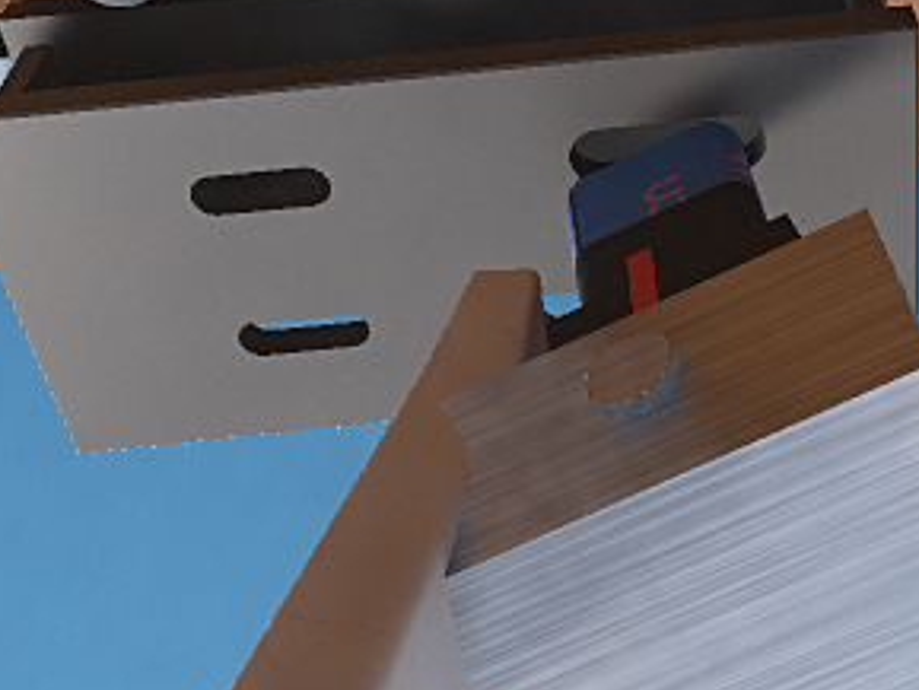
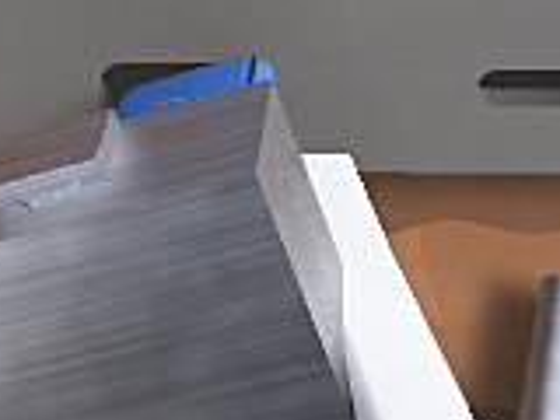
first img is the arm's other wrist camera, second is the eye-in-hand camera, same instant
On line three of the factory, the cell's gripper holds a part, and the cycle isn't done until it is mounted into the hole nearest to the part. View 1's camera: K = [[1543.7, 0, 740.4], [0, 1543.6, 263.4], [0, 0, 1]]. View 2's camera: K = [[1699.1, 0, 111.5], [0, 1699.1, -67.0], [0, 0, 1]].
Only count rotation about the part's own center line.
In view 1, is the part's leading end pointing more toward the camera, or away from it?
Away

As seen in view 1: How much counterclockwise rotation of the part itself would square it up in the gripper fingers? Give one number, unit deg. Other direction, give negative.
-21

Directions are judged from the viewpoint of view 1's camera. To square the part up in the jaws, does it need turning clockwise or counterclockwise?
Clockwise

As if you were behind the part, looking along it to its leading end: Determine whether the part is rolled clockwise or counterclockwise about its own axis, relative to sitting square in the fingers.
Counterclockwise
